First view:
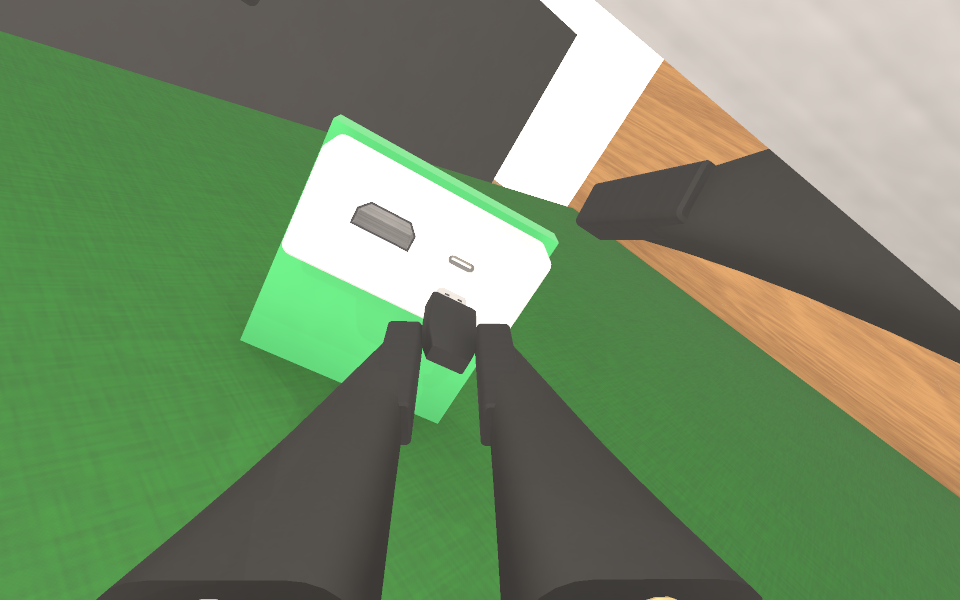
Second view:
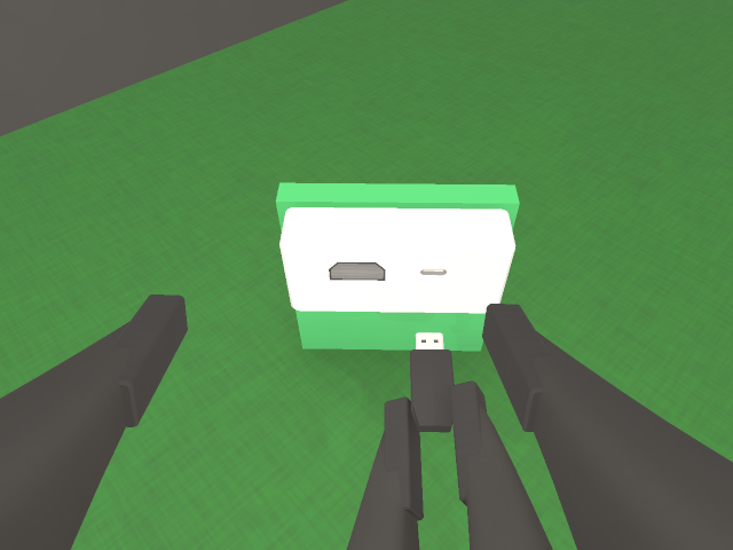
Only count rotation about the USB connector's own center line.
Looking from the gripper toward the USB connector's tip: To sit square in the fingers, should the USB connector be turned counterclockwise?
yes
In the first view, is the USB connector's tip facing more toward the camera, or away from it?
away
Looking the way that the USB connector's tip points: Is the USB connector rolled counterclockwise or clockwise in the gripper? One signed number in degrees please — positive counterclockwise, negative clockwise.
-26
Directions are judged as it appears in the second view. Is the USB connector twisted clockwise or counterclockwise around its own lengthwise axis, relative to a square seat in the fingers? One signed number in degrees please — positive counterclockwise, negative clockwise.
-26
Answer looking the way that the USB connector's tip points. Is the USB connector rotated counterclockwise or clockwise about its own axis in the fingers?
clockwise
